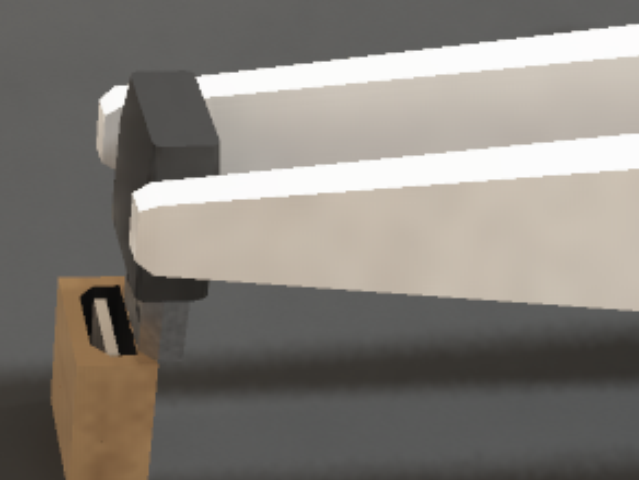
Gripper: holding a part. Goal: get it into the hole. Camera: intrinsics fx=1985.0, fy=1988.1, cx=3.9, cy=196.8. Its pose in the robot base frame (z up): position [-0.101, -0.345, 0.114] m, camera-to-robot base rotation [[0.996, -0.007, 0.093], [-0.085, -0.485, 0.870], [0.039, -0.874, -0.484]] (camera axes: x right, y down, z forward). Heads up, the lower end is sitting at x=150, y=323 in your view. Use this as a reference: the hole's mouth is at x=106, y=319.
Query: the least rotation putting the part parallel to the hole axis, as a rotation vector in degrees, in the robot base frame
[-5, 0, 0]

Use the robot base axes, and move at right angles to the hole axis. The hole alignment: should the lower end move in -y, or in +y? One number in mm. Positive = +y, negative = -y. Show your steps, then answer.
Move right ≈ -4.9 mm, along [0.98, -0.18, 0.00]
Move away from the camera ≈ 1.3 mm, along [0.18, 0.98, 0.00]
y: -4.9 × -0.18 + 1.3 × 0.98 = 2.2 mm
So: 2.2

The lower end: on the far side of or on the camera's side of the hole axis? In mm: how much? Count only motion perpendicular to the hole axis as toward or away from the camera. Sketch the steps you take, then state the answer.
Lower end at x=150, y=323, hole at x=106, y=319
Gap along the axis ≈ 0.8 mm
Pushed straight in, it lands at x=149, y=329
Its miss has a component of 6.2 px towards the camera
Scale that way ≈ 4.84 px/mm
Offset = 6.2 / 4.84 = 1.3 mm
So: 1.3 mm to the camera's side

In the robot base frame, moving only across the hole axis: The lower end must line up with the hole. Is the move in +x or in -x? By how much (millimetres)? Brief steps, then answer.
Move right ≈ -4.9 mm, along [0.98, -0.18, 0.00]
Move away from the camera ≈ 1.3 mm, along [0.18, 0.98, 0.00]
x: -4.9 × 0.98 + 1.3 × 0.18 = -4.6 mm
So: 4.6 mm -x

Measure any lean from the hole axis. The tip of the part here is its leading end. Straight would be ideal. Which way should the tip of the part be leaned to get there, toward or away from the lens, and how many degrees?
Toward the lens, 5°

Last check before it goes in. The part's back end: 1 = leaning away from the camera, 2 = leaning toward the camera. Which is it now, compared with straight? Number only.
2

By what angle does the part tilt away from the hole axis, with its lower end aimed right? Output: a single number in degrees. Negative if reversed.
-1

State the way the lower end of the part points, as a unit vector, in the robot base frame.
[0.00, 0.09, -1.00]

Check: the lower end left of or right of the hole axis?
right
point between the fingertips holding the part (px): x=116, y=177
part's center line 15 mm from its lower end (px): x=162, y=211
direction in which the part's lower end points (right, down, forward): [-0.05, 0.83, 0.56]
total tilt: 5 deg
